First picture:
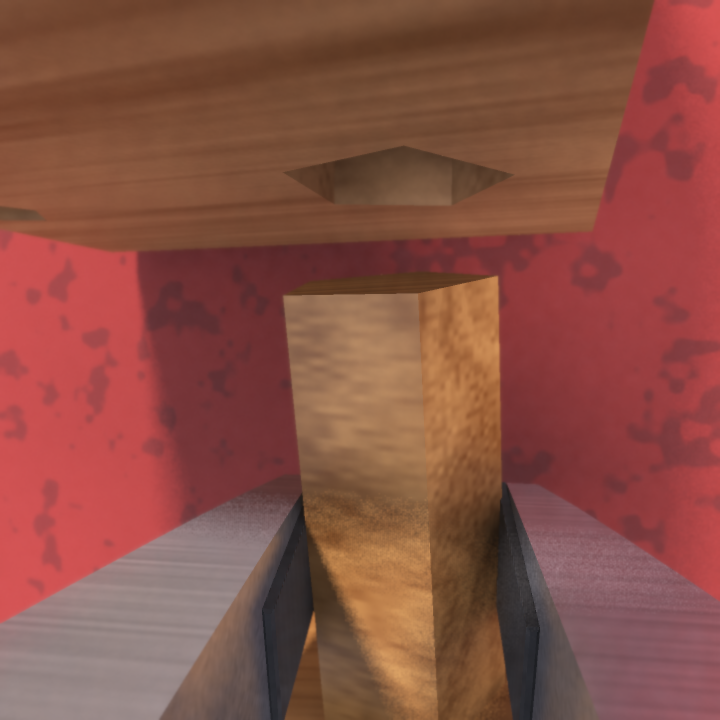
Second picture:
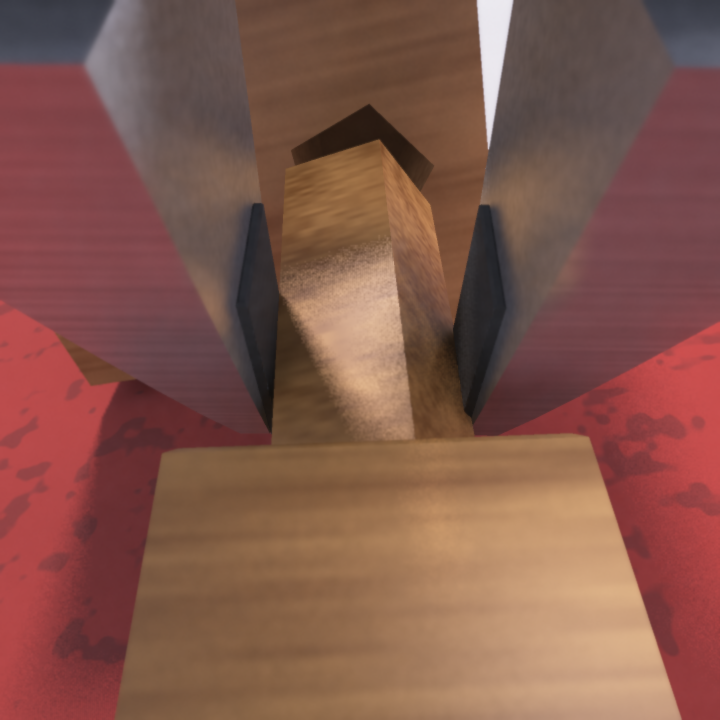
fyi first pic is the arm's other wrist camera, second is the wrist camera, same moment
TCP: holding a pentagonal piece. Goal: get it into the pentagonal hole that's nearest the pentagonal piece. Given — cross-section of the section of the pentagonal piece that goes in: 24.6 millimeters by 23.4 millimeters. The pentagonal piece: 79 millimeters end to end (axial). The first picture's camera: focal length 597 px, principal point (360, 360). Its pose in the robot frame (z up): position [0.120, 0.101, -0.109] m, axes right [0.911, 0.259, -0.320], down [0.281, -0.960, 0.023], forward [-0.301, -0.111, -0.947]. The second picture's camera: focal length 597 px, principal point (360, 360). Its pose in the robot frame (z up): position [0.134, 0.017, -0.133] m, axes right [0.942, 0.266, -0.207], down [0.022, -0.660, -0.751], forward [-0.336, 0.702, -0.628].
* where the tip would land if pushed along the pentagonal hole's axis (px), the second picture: (354, 178)

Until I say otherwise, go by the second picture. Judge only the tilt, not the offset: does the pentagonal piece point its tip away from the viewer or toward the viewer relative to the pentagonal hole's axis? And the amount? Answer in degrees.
toward, 12°

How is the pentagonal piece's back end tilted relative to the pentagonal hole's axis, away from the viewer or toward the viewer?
away
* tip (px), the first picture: (385, 282)

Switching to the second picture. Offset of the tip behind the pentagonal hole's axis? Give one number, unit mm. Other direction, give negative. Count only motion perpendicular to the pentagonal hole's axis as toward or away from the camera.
-0.3
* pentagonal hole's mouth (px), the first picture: (396, 183)
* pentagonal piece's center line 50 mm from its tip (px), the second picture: (370, 480)
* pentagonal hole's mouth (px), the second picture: (360, 180)

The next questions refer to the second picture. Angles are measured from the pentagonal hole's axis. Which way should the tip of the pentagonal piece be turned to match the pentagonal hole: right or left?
Right
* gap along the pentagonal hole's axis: 11.6 mm

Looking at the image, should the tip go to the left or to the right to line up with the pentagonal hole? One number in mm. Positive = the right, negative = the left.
1.1
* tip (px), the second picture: (352, 207)
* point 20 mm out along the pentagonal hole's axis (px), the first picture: (394, 354)
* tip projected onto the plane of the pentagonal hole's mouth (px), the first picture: (386, 182)
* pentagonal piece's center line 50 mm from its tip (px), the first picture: (407, 650)

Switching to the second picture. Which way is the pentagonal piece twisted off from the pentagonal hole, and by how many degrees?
Clockwise, 12°

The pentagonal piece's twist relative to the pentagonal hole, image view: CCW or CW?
CW
